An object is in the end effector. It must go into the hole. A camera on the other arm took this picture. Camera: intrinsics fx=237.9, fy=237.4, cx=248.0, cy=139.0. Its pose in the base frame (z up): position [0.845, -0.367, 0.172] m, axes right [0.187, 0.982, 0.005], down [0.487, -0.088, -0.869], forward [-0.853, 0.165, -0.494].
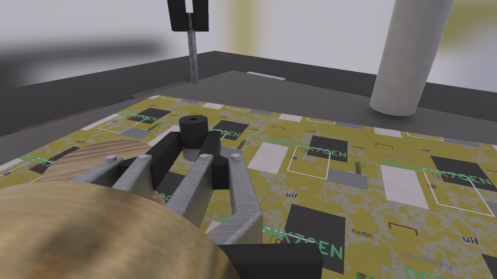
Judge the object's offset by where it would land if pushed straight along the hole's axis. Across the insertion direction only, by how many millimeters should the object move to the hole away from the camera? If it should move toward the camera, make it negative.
-3 mm
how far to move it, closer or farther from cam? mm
closer, 3 mm
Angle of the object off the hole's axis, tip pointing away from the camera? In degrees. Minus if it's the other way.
2
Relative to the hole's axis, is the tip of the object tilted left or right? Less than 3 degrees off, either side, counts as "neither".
neither
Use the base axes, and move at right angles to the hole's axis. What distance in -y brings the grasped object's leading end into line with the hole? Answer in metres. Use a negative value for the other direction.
0.003
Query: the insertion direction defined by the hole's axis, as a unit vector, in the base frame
[0.12, -0.02, -0.99]
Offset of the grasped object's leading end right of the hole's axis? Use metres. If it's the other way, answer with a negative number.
0.003
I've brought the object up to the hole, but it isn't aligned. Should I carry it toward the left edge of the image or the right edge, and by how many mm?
The left edge, 3 mm
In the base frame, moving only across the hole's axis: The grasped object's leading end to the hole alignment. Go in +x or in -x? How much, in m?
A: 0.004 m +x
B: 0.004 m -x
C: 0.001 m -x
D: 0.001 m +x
A
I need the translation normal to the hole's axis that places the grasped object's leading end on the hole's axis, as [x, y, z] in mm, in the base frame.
[3.5, -3.2, 0.5]
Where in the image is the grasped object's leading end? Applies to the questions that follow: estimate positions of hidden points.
(195, 83)
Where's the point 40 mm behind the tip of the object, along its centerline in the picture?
(189, 12)
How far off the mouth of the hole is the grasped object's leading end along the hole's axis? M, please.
0.023 m
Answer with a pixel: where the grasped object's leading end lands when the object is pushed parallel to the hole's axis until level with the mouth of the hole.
(198, 117)
